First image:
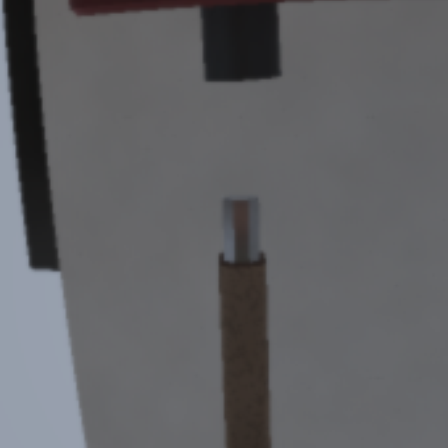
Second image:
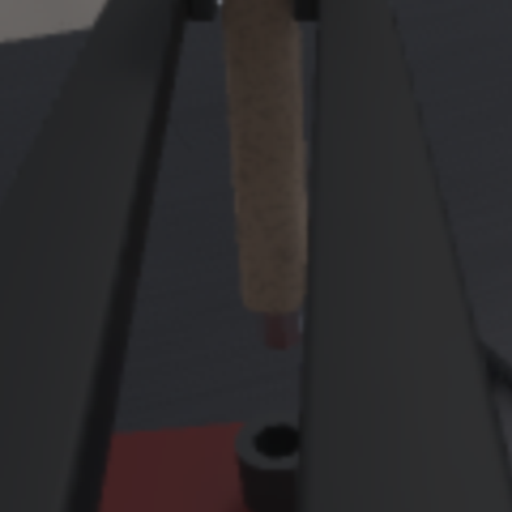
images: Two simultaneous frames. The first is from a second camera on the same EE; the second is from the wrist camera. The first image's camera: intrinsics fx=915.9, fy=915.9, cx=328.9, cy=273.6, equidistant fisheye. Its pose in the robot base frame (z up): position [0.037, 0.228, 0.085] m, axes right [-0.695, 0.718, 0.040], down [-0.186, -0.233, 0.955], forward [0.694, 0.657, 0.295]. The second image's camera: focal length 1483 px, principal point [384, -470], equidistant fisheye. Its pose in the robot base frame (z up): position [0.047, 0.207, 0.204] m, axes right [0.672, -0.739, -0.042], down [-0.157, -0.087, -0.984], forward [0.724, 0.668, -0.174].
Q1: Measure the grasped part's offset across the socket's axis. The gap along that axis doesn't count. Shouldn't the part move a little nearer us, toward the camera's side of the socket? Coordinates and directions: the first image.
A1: Yes
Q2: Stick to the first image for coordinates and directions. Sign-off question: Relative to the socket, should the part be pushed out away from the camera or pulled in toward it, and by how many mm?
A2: In toward the camera, 1.1 mm
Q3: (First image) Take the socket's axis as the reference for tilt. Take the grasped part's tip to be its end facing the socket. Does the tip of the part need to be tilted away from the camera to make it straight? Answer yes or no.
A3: no
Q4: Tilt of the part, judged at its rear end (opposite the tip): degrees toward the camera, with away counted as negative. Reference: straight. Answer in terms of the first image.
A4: 3.4°
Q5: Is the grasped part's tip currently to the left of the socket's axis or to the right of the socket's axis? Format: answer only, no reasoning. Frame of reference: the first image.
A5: Left
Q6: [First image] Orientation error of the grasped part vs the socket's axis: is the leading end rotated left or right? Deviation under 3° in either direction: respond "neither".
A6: neither
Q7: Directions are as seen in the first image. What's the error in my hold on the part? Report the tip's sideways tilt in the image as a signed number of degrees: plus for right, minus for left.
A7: 2.3°
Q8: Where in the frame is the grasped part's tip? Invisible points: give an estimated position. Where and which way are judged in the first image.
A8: [240, 197]
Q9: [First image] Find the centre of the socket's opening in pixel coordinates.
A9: [243, 77]
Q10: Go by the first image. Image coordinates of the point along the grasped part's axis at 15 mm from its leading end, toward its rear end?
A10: [243, 320]
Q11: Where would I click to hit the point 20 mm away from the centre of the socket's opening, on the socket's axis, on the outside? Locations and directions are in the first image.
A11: [253, 248]
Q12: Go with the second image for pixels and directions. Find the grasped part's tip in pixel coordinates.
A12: [279, 334]
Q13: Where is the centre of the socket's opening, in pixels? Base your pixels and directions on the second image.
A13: [278, 440]
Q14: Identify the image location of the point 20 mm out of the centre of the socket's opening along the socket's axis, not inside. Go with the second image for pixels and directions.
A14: [261, 294]
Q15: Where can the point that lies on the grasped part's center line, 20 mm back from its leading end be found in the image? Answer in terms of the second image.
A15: [270, 178]
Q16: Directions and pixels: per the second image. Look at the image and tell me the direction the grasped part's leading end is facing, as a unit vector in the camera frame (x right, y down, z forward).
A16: [0.01, 0.97, 0.23]
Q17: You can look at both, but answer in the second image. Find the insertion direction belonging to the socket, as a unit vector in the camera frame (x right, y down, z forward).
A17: [0.04, 0.98, 0.17]
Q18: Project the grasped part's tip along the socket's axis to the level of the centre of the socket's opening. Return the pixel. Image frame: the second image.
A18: [290, 433]
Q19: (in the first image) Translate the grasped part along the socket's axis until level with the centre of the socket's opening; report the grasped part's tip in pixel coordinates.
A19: [233, 77]
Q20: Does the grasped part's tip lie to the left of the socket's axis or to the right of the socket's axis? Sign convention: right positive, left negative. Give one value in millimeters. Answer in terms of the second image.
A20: +1.3
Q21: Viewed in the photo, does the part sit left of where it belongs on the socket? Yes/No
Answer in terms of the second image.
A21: No
